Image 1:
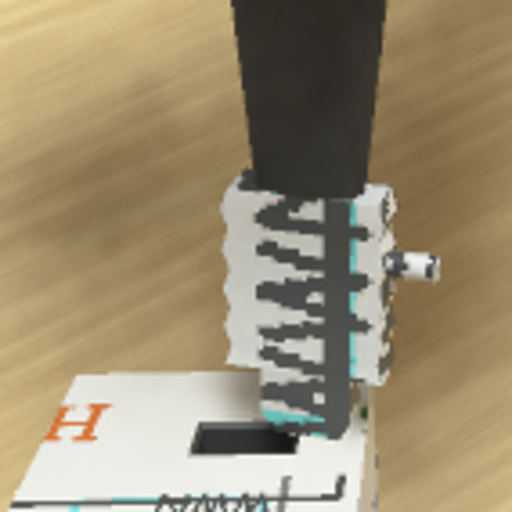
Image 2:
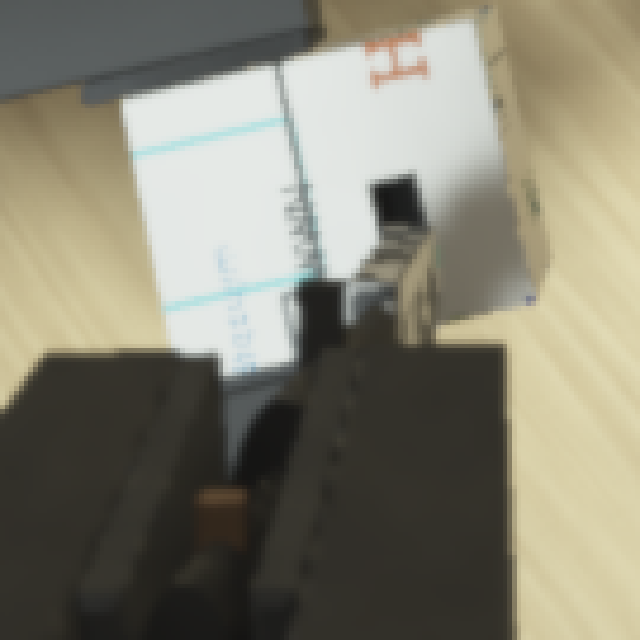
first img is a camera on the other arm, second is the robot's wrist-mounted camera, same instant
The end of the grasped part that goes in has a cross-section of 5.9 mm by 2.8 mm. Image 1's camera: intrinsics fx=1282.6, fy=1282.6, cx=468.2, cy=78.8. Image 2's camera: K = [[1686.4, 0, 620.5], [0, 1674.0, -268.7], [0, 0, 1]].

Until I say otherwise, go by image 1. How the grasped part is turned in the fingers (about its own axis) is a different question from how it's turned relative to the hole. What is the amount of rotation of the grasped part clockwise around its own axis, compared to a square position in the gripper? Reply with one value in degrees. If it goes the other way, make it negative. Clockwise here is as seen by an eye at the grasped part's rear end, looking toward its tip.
0

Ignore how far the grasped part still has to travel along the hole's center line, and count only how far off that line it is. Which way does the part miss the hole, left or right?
right

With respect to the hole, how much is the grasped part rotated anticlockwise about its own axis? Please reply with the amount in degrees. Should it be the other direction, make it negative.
-12

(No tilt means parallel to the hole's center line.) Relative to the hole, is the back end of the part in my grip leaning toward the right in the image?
Yes

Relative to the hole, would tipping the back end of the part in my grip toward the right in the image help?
No

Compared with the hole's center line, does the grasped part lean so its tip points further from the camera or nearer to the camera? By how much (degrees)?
2 degrees further
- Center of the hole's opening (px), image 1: (246, 437)
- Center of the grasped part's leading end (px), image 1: (312, 427)
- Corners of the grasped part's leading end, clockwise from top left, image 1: (285, 413), (348, 422), (339, 441), (275, 431)
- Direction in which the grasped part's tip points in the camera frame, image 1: [-0.03, 0.94, 0.35]
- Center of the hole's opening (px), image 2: (401, 223)
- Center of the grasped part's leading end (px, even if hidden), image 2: (422, 280)
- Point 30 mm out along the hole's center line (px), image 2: (317, 330)
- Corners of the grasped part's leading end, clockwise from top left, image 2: (408, 250), (436, 249), (437, 310), (409, 310)
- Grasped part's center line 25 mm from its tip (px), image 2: (351, 402)
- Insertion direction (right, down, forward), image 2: [0.03, 0.09, 1.00]
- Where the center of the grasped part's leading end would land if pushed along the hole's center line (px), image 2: (423, 279)
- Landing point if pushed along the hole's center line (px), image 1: (312, 430)

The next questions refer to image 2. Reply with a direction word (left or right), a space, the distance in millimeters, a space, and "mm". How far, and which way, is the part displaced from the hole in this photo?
right 1.6 mm

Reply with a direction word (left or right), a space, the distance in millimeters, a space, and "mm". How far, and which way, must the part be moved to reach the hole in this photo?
left 1.6 mm
